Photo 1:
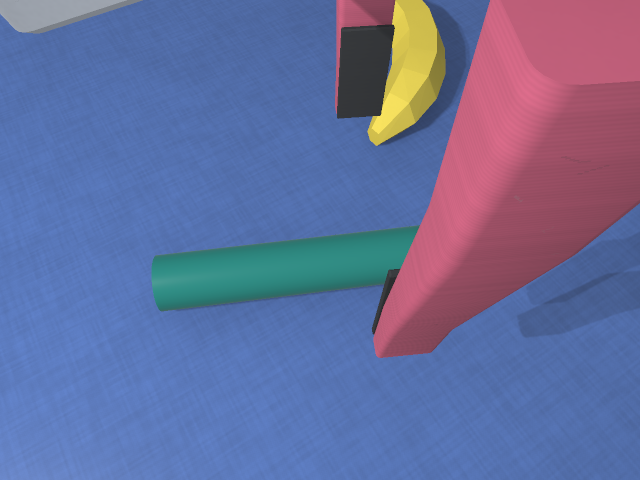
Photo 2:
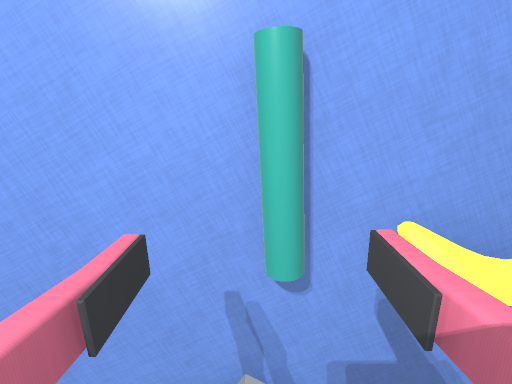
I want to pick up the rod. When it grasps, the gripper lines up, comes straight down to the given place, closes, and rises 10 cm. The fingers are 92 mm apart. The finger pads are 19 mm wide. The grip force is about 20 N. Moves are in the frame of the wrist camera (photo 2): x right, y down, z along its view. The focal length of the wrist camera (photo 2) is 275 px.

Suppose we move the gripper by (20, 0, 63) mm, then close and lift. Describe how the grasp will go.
It slips out as the fingers close.

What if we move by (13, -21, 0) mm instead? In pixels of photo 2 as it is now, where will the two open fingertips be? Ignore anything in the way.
(179, 203) and (399, 199)

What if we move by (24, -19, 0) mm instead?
(206, 207) and (425, 203)
